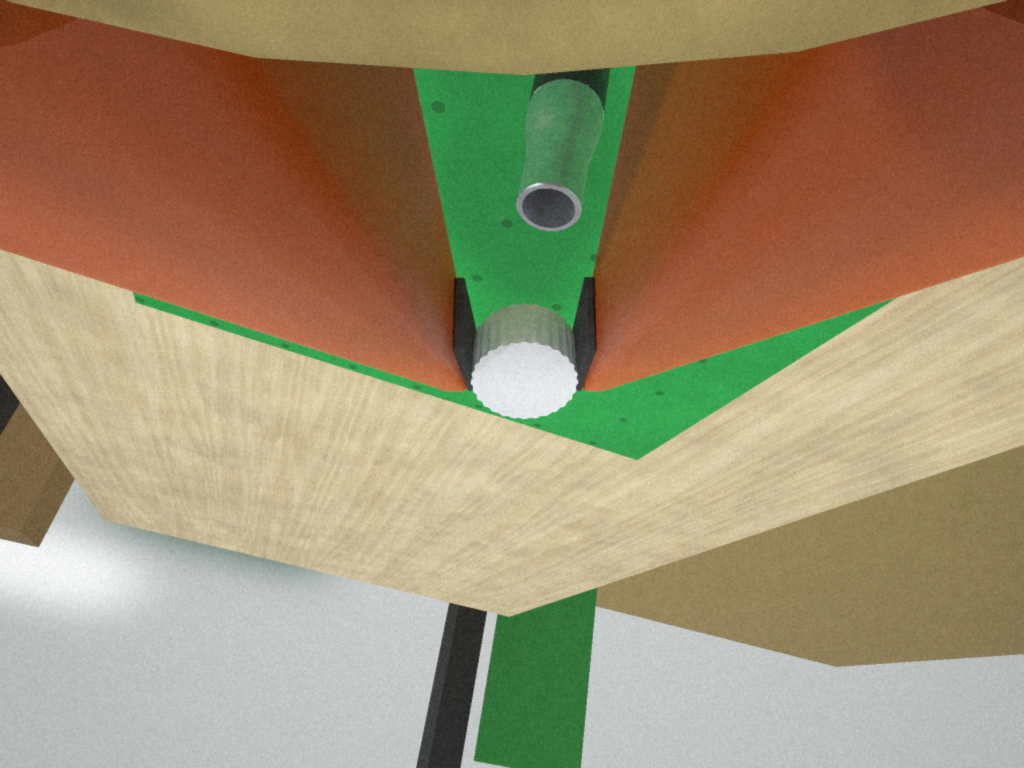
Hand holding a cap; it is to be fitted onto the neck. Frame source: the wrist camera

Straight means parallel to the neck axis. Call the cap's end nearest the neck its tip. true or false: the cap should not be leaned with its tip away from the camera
true

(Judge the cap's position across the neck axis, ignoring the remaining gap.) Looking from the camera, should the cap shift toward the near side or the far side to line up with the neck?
Near side

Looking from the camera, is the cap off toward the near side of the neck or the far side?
Far side

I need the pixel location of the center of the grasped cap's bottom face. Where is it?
(524, 343)

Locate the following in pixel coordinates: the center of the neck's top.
(548, 208)

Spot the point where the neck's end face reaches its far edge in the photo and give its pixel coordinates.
(544, 231)

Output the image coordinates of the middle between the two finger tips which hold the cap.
(524, 361)

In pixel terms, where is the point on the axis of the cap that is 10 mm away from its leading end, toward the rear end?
(524, 376)

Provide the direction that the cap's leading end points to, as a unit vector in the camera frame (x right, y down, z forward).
[0.01, -0.69, 0.72]

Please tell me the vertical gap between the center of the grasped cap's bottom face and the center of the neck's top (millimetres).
34

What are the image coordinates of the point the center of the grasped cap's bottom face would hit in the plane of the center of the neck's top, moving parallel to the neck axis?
(545, 224)
